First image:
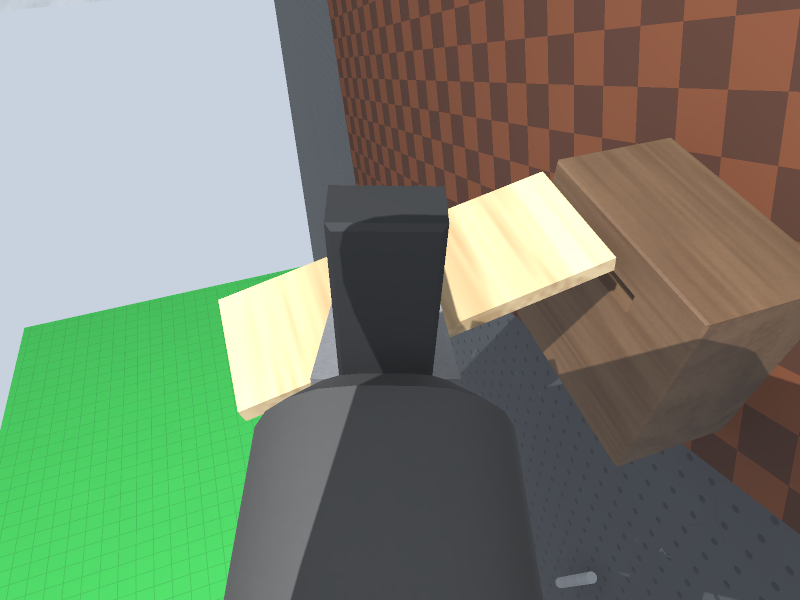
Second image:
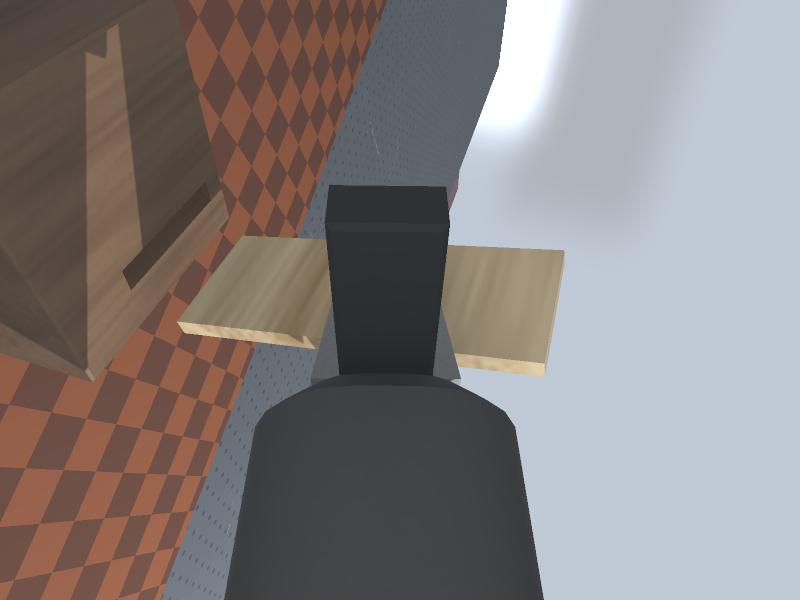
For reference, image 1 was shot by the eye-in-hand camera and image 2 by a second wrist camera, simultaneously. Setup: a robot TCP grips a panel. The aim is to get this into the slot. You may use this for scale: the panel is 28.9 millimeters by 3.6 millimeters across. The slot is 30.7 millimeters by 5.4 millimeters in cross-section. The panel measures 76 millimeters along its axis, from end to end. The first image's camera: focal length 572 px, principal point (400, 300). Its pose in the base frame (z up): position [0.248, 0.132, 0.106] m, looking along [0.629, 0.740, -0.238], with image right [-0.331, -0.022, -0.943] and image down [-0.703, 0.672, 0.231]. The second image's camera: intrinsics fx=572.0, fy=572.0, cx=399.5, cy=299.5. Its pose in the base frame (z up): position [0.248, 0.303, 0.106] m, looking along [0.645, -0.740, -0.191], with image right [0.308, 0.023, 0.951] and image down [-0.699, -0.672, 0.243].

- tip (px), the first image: (576, 217)
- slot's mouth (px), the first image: (591, 256)
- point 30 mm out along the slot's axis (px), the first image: (470, 286)
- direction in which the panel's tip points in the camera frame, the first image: [0.93, -0.37, 0.06]
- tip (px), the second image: (214, 281)
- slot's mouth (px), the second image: (170, 232)
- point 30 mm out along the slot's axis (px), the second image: (298, 264)
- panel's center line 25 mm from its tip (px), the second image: (310, 288)
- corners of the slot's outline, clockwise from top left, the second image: (205, 181), (210, 200), (131, 290), (122, 271)
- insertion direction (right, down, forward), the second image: [-0.95, -0.24, 0.19]
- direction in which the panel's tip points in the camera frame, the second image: [-0.93, -0.08, 0.35]
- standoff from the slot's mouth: 7.1 mm
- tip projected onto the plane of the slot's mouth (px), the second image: (187, 273)
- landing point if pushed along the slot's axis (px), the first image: (606, 210)
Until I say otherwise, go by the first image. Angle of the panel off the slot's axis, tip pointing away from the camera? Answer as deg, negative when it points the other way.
-10
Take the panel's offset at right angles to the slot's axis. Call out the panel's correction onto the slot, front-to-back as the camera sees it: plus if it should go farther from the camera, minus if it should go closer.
+9.3 mm
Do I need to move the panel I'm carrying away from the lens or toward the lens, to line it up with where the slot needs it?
I need to move it away from the lens.
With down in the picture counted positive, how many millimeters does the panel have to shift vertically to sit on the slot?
9.1 mm
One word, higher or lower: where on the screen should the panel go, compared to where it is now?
lower
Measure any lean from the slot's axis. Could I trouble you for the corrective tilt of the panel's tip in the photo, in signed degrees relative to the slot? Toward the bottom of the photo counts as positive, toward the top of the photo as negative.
+9°
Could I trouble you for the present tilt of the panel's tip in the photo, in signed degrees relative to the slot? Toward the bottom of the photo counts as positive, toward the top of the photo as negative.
-9°
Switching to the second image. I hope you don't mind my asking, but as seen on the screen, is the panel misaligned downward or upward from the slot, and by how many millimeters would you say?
Downward, 8.0 mm
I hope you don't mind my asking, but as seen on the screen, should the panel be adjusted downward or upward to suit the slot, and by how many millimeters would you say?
Upward, 8.0 mm
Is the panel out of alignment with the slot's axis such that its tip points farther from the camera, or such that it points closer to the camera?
farther
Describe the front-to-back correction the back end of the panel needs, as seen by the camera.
Leaning away from the camera
